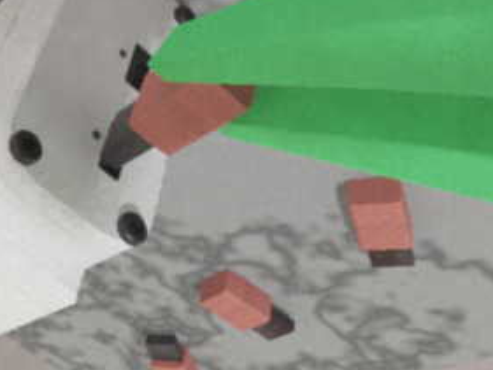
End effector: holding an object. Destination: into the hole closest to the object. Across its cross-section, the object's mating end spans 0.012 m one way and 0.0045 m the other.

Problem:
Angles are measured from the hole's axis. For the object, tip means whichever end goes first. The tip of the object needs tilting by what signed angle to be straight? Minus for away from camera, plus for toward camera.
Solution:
+4°
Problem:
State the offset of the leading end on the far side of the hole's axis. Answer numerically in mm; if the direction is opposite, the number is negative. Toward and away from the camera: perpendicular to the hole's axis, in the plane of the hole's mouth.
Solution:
-2.9
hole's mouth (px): [115, 150]
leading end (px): [115, 141]
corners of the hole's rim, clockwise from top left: [113, 122], [129, 135], [117, 180], [99, 166]
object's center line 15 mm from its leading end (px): [167, 108]
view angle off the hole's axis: 50 degrees
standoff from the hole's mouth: 3.8 mm
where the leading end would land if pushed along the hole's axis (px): [102, 148]
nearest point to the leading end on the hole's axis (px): [127, 142]
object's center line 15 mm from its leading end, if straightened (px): [170, 107]
